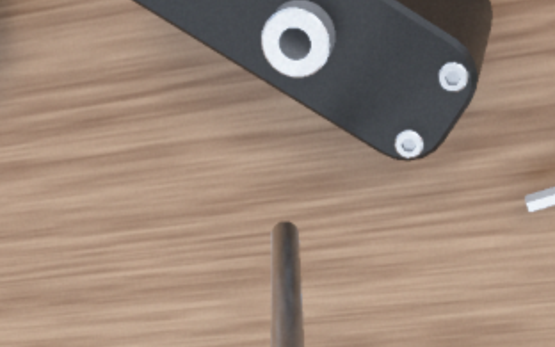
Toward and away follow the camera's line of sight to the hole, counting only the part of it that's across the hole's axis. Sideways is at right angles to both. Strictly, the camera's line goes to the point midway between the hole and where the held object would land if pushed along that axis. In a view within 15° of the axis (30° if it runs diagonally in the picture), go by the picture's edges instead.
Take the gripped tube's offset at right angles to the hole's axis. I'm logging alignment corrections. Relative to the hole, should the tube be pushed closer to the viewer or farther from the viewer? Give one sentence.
It should be pushed closer to the viewer.
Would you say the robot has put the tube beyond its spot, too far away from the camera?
Yes
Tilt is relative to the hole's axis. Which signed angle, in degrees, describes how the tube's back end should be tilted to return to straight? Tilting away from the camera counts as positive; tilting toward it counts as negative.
+11°
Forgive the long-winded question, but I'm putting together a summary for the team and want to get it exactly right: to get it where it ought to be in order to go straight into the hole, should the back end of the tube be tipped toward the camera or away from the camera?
Away
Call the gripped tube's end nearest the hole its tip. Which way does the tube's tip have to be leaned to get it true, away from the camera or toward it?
Toward
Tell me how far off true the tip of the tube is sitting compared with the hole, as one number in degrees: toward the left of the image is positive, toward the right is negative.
9°
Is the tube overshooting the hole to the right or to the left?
right
